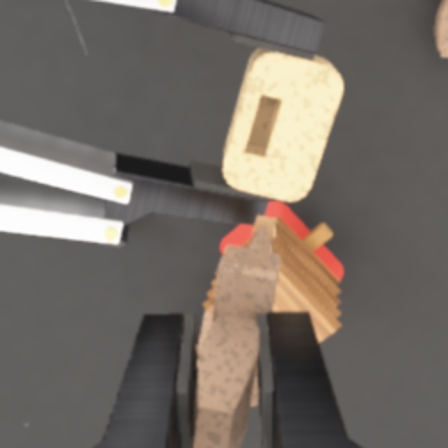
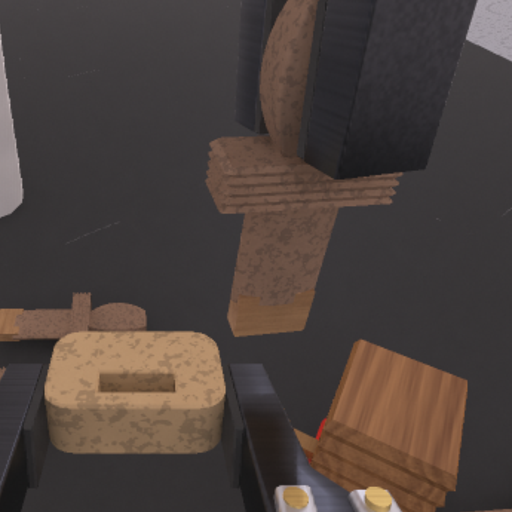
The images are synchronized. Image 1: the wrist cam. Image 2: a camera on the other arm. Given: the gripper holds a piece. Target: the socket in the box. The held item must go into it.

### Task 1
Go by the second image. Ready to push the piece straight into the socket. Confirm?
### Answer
No. Tilt the piece's rear end 3° to the left and 9° further from the camera, pivoting on its leading end. Turn it 8° clockwise, as seen from its rear end. Shift the piece 31.7 mm to the left and 13.5 mm nearer to the camera. Then slide it straight in.
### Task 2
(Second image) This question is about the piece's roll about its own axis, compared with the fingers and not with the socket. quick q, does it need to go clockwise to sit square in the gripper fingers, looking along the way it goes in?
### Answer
no
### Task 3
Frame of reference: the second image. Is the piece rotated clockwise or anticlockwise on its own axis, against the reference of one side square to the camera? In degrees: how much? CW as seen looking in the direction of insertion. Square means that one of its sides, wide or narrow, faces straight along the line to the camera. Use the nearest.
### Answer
Anticlockwise, 28°
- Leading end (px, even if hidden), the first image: [263, 243]
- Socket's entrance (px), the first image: [263, 127]
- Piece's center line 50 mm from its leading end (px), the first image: [238, 336]
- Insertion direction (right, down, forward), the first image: [0.01, -0.31, 0.95]
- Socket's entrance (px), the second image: [136, 381]
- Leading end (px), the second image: [264, 325]
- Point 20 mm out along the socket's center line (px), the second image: [135, 316]
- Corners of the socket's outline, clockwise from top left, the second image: [99, 371], [174, 371], [175, 390], [97, 390]
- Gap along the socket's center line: 10.4 mm
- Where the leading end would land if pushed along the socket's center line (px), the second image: [260, 356]
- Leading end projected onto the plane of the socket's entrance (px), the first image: [261, 228]
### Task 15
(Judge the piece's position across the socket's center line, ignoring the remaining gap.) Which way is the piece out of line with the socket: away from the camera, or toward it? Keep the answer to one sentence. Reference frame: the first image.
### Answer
It is out of line away from the camera.
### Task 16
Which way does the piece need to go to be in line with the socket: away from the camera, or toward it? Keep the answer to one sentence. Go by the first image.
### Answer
It needs to go toward the camera.
